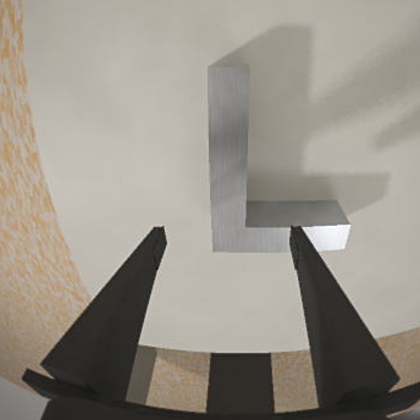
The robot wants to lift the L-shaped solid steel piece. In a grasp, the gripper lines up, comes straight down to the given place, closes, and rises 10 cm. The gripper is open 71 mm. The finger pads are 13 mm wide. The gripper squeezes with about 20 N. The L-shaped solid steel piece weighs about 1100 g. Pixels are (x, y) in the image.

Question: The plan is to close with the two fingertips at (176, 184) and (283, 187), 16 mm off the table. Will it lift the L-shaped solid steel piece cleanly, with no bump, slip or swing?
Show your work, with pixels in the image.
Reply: Way in: clear.
The fingers overlap it by 17 mm from their tips.
Width at the pads: 21 mm
Once gripped, the pads press on it head-on.
Weight: about 1100 g
Center of mass: (255, 188), 17 mm horizontally from the middle of where it's gripped
The pads can hold that.
Answer: Yes
